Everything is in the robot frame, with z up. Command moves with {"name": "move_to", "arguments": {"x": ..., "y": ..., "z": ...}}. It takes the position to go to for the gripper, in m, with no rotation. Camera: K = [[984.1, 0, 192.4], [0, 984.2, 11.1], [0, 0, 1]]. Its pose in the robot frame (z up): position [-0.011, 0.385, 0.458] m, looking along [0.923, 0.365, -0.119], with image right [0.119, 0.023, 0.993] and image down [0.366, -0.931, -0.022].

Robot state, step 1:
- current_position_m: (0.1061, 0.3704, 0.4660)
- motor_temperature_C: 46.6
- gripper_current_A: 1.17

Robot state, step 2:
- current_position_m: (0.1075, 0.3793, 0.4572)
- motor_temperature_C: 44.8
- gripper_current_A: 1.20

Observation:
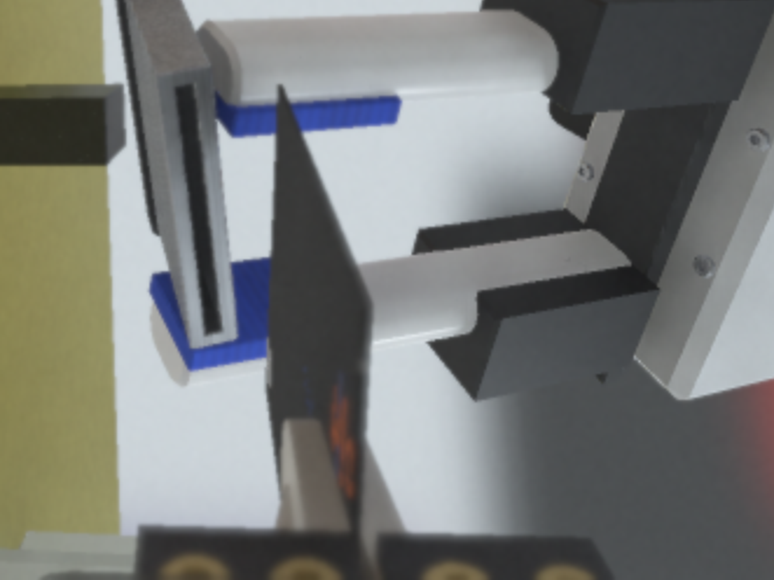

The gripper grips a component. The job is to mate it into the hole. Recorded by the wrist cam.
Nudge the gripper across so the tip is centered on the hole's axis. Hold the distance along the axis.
{"name": "move_to", "arguments": {"x": 0.1056, "y": 0.3766, "z": 0.4468}}
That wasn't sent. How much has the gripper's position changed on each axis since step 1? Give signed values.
(0.0014, 0.0089, -0.0088)
